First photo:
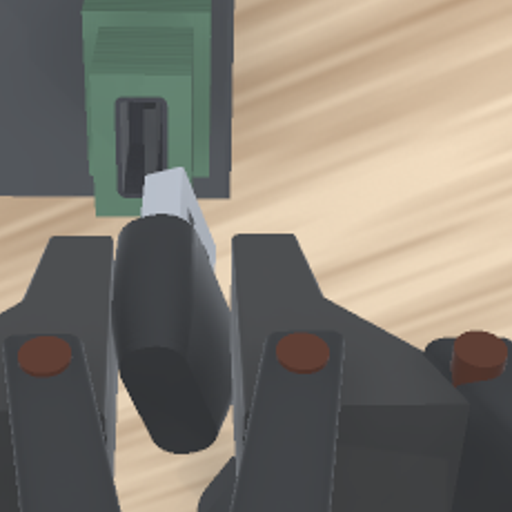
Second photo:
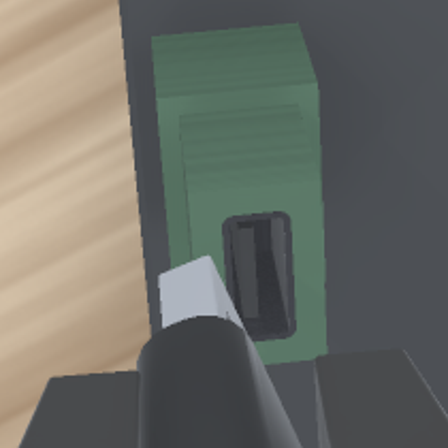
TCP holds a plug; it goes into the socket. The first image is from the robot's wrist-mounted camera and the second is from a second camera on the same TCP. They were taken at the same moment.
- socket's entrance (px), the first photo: [141, 148]
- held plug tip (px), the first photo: [181, 211]
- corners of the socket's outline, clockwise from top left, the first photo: [120, 101], [161, 101], [162, 193], [122, 193]
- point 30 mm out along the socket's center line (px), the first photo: [124, 301]
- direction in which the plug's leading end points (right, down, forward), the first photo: [0.03, -0.60, 0.80]
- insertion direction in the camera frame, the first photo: [0.02, -0.53, 0.85]
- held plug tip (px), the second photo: [211, 322]
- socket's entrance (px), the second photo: [259, 278]
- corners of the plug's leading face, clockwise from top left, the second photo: [157, 273], [209, 252], [264, 370], [214, 391]
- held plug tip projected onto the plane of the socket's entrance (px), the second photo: [203, 255]
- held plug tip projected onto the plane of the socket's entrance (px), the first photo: [183, 171]
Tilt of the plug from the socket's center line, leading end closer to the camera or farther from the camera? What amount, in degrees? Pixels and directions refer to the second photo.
5° farther
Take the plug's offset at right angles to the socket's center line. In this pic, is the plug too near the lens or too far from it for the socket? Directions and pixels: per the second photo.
Too near
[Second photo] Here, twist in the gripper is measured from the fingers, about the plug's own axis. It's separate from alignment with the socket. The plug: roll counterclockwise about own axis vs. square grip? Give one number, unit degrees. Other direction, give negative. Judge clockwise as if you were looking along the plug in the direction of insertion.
18
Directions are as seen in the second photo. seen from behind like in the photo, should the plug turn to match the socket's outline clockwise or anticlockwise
clockwise
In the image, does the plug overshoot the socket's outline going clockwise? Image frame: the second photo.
No.
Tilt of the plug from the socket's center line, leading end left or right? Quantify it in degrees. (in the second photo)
1° left
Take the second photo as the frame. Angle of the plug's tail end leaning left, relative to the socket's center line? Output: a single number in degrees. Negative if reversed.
-1
